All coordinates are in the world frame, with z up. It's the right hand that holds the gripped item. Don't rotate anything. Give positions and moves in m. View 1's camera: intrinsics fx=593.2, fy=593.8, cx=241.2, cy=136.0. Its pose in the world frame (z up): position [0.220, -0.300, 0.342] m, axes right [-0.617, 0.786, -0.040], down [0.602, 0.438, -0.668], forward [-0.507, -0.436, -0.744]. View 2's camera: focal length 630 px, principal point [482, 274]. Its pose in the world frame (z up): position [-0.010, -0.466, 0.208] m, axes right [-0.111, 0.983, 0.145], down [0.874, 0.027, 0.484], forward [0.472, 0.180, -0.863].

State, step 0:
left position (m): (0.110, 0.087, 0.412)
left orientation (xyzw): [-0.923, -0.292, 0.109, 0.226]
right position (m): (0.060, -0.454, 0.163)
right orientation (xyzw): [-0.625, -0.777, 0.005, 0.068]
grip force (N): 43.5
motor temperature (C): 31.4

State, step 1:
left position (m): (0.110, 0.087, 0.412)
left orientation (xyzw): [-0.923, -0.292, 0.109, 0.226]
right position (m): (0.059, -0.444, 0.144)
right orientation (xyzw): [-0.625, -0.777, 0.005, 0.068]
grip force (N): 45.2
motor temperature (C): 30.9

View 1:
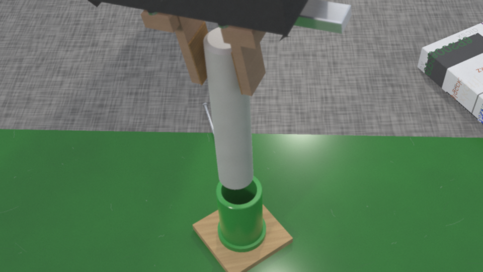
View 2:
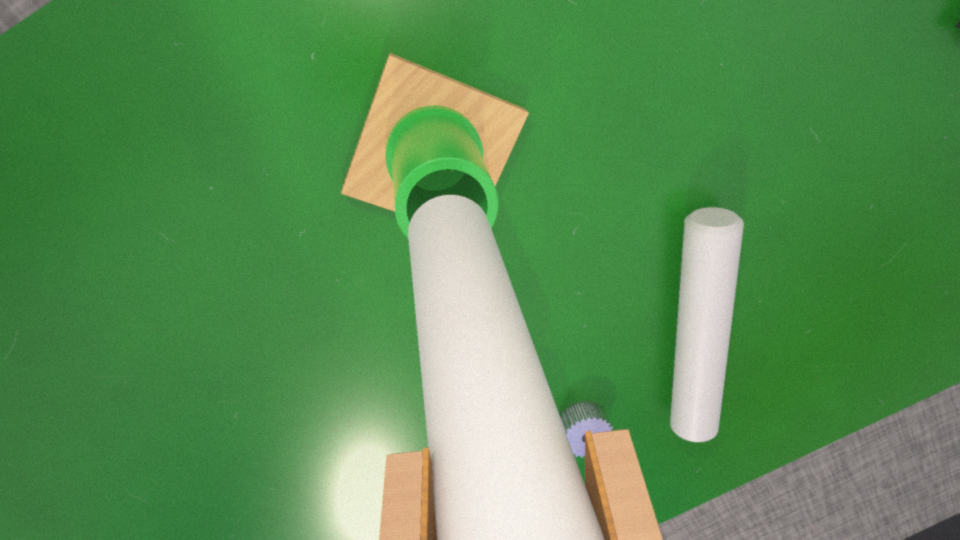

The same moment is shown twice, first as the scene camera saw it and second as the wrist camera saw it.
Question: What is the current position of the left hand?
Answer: (0.110, 0.087, 0.412)
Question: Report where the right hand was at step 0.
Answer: (0.060, -0.454, 0.163)
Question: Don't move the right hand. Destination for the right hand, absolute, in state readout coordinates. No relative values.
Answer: (0.059, -0.444, 0.144)
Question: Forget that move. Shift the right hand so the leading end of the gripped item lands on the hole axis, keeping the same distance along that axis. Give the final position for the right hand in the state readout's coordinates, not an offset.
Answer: (0.058, -0.443, 0.144)
